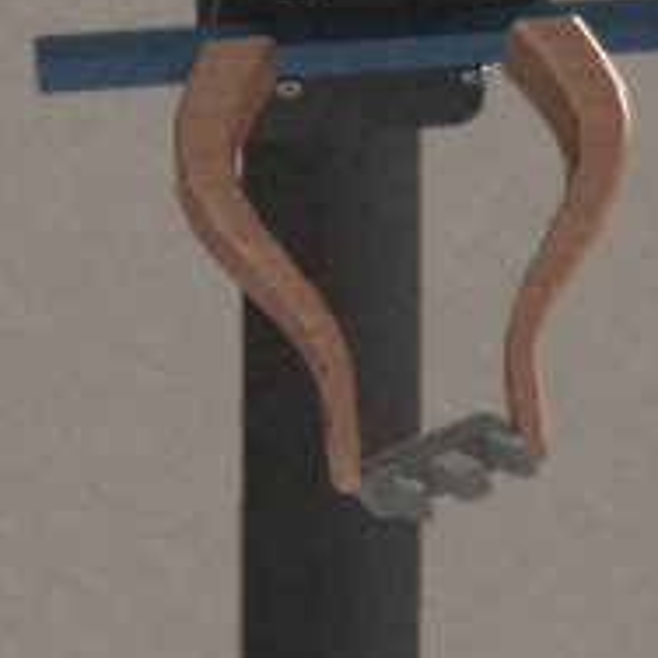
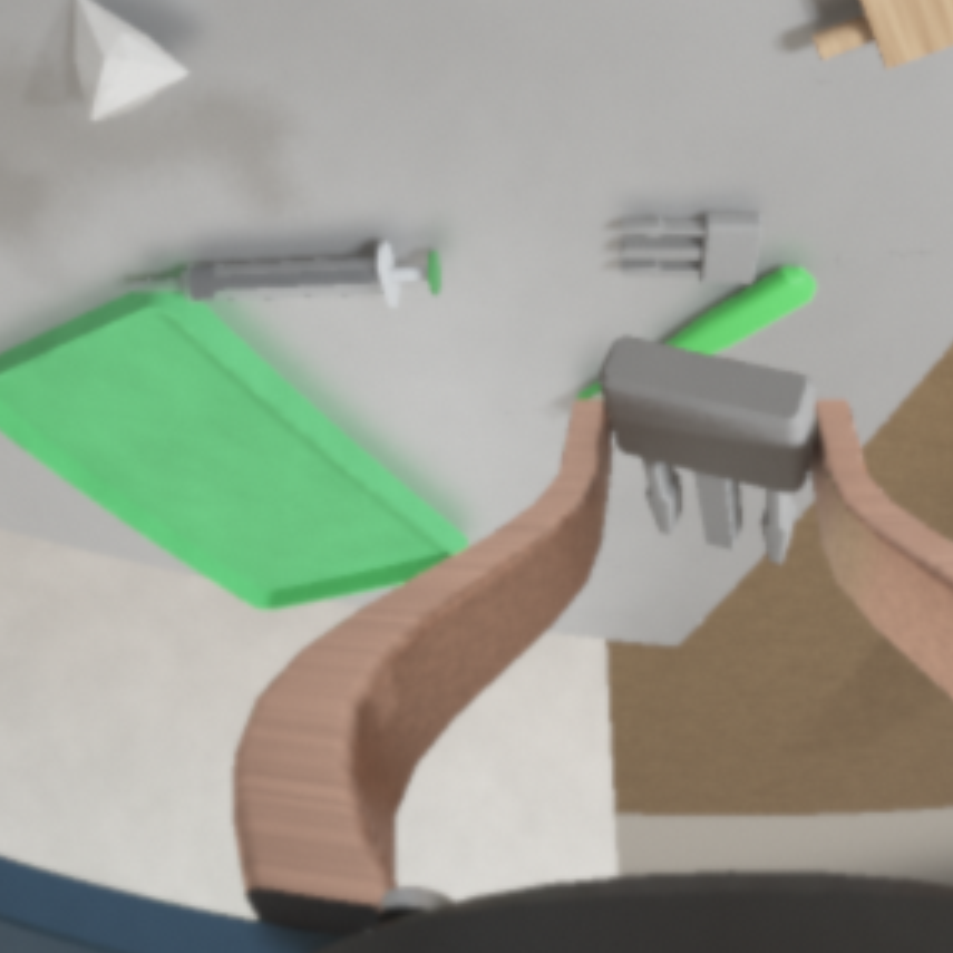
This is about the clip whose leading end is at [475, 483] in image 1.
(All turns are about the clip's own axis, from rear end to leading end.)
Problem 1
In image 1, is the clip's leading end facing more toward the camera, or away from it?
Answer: Toward
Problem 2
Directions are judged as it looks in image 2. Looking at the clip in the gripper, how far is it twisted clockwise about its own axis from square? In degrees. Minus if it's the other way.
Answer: 18.2
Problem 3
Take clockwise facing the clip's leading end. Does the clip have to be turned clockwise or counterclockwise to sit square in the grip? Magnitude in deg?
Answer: Clockwise, 18.2°
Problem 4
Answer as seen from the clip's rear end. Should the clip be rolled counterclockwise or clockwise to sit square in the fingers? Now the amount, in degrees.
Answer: Counterclockwise, 18.2°
